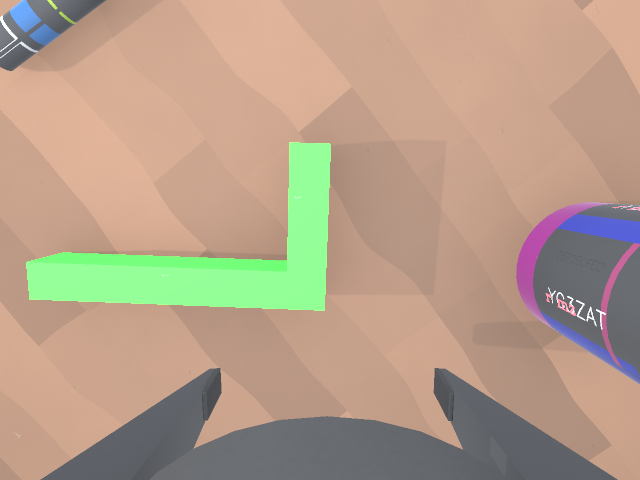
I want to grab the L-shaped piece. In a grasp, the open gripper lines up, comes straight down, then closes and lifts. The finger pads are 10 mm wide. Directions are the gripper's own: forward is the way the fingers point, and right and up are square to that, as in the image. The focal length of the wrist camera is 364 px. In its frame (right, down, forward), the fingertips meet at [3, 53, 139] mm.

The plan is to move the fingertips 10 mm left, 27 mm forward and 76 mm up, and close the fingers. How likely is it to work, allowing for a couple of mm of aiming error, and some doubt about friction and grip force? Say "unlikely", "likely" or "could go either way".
could go either way

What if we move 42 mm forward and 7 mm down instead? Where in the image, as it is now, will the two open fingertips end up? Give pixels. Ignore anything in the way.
[245, 348] and [408, 348]
